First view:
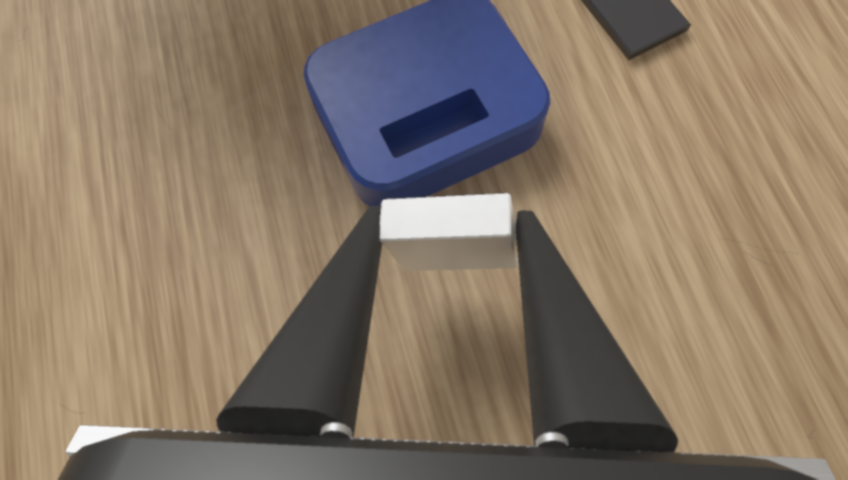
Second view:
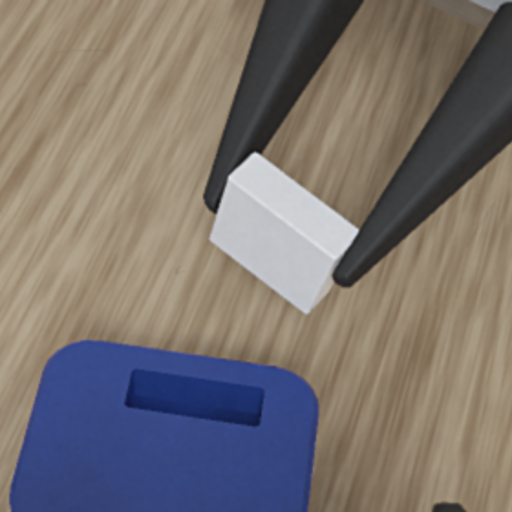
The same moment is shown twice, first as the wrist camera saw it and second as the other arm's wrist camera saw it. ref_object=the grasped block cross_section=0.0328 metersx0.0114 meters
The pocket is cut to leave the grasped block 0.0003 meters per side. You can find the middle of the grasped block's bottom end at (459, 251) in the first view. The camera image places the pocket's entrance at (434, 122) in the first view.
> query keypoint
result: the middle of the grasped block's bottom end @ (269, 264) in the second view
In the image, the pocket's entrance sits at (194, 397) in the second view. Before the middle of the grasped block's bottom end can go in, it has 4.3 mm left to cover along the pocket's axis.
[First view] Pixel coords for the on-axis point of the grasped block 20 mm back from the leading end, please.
(446, 223)

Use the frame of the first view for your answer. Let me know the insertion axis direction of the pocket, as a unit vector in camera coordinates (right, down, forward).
[0.03, 0.34, 0.94]

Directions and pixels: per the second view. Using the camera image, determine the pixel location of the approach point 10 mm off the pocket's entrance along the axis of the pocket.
(197, 372)

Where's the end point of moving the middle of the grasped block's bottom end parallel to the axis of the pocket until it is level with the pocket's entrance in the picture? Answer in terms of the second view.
(267, 275)

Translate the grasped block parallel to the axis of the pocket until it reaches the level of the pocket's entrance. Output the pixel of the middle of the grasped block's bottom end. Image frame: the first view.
(459, 255)

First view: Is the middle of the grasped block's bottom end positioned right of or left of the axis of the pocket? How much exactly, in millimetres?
Right, 7.9 mm

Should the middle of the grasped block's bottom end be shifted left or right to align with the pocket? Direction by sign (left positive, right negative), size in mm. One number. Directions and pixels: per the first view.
7.9

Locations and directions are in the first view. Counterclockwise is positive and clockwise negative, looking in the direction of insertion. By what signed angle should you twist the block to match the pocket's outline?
+28°

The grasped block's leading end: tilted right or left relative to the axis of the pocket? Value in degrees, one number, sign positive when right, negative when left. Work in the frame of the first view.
11

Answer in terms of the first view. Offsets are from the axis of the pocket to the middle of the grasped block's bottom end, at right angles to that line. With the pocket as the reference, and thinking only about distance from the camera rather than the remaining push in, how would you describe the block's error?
Closer to the camera than the target

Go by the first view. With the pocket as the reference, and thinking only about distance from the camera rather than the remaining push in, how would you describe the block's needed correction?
Further from the camera

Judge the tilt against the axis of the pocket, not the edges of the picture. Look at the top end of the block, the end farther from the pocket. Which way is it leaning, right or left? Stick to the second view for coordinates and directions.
Right

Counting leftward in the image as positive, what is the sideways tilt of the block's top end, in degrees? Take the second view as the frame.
-8°
